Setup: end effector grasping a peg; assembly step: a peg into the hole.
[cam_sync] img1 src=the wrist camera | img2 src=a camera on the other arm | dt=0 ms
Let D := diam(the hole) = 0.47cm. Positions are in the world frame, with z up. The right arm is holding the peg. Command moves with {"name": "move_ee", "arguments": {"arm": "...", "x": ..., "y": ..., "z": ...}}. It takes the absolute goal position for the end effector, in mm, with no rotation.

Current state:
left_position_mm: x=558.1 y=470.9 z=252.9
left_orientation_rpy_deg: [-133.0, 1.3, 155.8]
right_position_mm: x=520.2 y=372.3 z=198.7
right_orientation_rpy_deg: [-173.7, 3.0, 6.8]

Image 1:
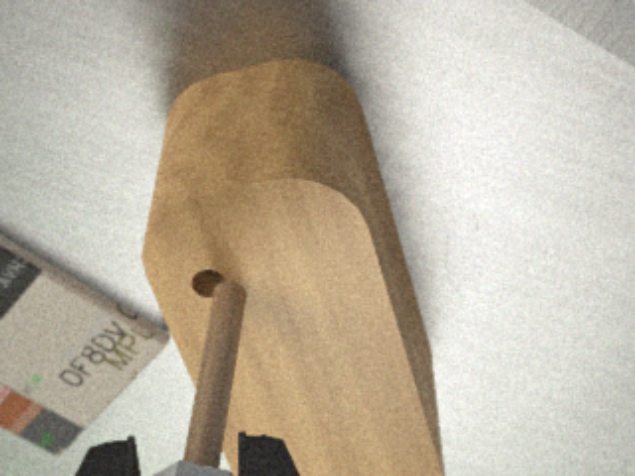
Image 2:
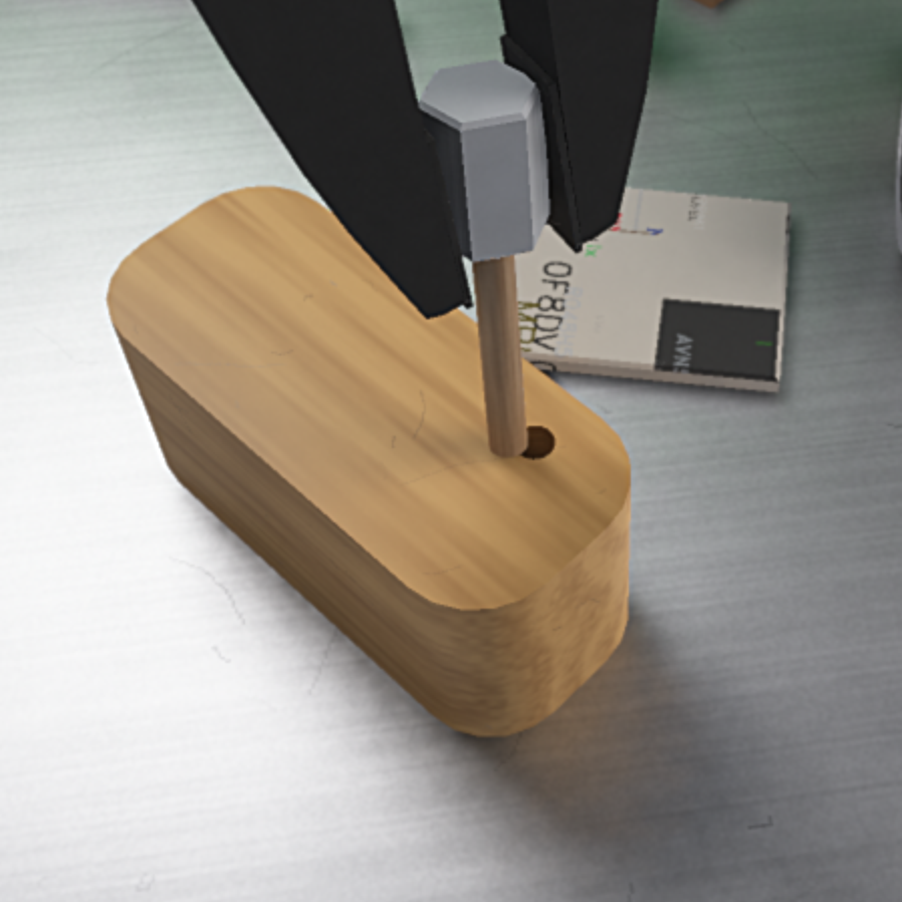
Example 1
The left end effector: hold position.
{"name": "move_ee", "arguments": {"arm": "left", "x": 558.1, "y": 470.9, "z": 252.9}}
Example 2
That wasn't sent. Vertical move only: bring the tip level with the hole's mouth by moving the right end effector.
{"name": "move_ee", "arguments": {"arm": "right", "x": 520.2, "y": 372.3, "z": 198.2}}
